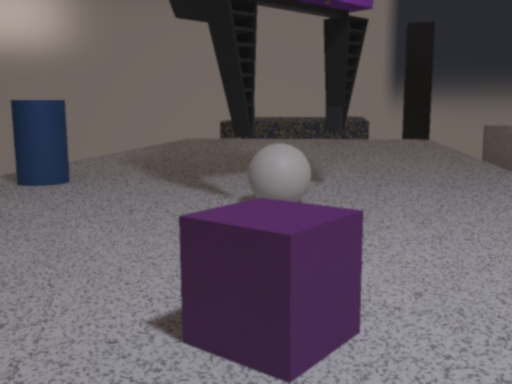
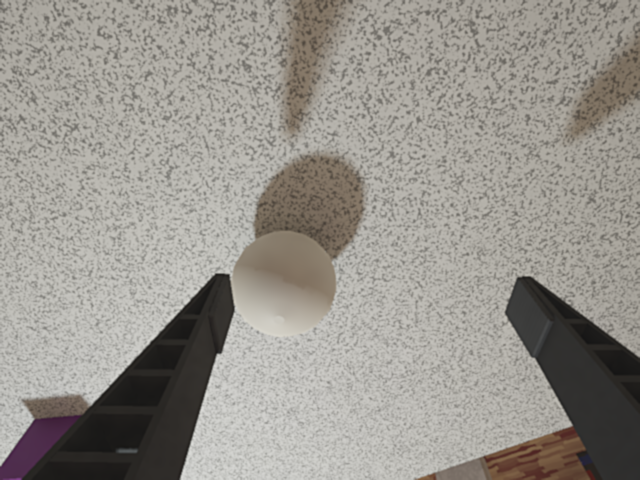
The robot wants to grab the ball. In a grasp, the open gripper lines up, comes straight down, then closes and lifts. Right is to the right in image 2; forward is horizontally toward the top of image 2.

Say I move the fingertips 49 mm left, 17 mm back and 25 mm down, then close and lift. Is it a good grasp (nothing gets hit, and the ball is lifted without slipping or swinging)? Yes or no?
Yes

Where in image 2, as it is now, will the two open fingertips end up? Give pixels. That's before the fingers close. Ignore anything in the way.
(143, 284) and (369, 286)

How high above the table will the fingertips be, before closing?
30 mm
